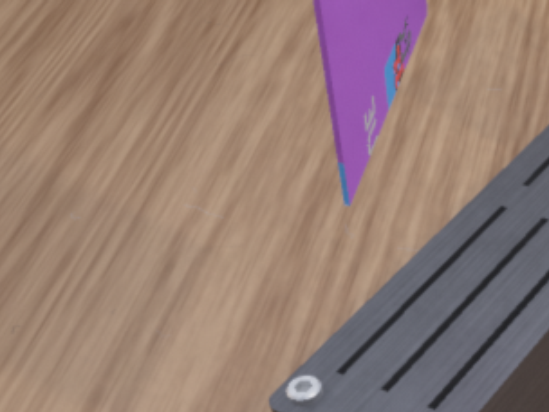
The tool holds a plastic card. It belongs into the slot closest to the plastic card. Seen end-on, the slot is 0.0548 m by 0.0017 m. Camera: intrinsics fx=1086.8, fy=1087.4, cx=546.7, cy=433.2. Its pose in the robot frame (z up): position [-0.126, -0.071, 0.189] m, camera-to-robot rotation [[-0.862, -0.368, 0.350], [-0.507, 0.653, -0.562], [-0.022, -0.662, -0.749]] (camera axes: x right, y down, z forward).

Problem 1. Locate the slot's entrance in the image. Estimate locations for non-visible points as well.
(427, 283)

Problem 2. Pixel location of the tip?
(389, 101)

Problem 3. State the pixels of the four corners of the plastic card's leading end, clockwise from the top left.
(420, 18), (425, 19), (352, 200), (346, 200)

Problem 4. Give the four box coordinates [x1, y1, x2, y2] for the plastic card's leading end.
[346, 18, 425, 200]

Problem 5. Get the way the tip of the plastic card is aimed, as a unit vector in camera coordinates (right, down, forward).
[-0.02, 0.63, 0.78]

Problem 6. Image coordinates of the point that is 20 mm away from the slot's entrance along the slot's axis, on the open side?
(409, 194)

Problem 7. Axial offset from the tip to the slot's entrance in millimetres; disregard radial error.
38 mm

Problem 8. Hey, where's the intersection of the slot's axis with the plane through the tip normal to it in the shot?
(390, 101)

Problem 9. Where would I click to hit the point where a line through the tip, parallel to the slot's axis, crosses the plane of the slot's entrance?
(427, 284)

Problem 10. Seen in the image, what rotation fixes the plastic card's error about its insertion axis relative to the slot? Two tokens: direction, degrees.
clockwise 22

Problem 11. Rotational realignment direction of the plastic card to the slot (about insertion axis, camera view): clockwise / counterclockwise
clockwise

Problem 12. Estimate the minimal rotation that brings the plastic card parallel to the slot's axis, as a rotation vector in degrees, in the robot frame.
[1, 8, 0]

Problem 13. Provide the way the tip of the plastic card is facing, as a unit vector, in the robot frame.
[0.06, -0.02, -1.00]

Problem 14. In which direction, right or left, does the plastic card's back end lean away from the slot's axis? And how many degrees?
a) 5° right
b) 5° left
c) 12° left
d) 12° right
a

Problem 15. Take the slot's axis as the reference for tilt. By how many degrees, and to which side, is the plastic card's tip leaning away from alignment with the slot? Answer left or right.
5 degrees, left

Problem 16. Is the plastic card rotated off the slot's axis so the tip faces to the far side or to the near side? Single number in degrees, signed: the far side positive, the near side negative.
6

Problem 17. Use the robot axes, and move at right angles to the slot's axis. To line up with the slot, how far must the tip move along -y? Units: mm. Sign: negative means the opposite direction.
0

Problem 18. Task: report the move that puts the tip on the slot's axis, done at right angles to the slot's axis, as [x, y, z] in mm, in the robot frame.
[0.0, -0.1, 0.0]
